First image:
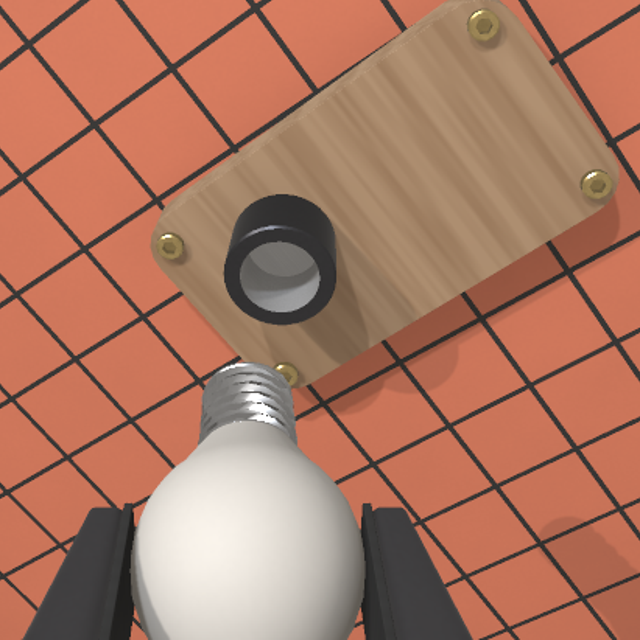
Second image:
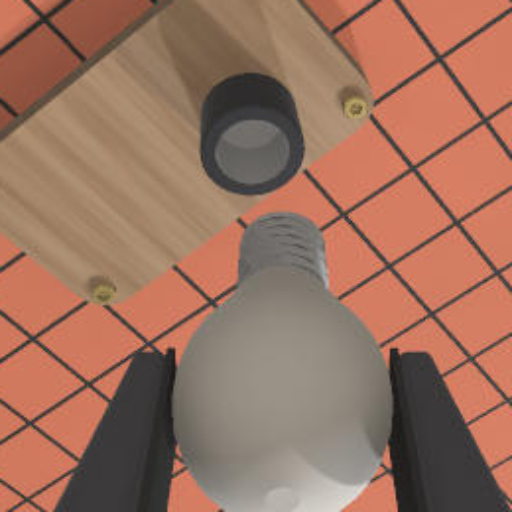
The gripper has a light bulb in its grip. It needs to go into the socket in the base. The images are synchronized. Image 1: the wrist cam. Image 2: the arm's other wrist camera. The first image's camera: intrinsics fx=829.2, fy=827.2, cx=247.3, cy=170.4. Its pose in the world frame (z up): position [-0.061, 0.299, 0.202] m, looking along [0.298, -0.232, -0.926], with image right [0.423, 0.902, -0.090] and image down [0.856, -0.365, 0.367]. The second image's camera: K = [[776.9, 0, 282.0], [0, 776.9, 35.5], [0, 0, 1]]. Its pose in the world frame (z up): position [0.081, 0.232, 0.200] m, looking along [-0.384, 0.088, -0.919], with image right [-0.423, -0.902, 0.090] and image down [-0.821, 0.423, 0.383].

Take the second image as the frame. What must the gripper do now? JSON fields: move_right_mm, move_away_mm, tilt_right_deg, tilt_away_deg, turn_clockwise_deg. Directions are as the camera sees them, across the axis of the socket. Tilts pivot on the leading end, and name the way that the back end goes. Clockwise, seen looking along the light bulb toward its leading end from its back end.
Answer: {"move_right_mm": -3.2, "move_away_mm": 2.2, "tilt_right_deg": 5, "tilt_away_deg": 1, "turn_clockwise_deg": 0}
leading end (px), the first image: (247, 397)
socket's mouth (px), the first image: (279, 277)
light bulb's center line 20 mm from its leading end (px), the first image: (247, 495)
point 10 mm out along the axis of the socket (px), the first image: (276, 305)
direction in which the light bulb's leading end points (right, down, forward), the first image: [0.00, -0.38, 0.93]
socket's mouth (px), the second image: (252, 152)
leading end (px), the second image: (282, 245)
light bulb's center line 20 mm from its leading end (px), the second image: (282, 336)
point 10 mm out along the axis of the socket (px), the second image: (255, 180)
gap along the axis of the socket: 33.0 mm
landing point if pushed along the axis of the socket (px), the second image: (267, 140)
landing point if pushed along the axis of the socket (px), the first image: (263, 288)

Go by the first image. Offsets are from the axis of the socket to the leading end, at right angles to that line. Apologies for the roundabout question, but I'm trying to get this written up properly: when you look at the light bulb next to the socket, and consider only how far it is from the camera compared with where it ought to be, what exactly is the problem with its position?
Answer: It's too far from the camera
